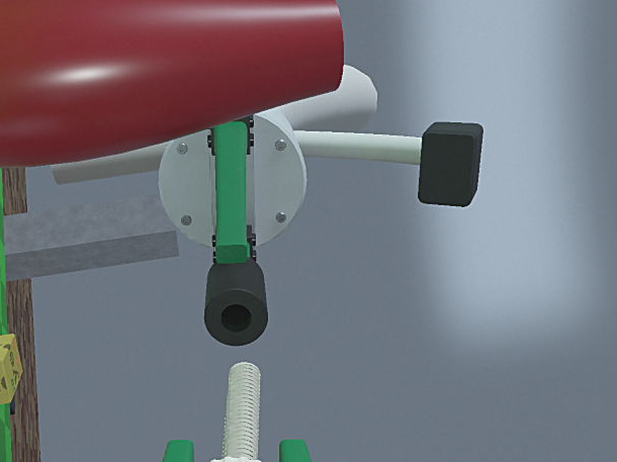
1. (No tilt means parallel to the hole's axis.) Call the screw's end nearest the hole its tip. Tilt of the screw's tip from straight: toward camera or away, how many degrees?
Toward, 13°
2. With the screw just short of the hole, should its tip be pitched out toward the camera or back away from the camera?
Back away from the camera
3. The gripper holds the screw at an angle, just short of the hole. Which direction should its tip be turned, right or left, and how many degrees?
Left, 3 degrees
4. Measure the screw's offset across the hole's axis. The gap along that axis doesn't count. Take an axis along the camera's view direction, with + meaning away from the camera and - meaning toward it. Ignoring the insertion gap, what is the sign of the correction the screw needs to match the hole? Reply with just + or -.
-
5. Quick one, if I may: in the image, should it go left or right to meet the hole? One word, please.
left
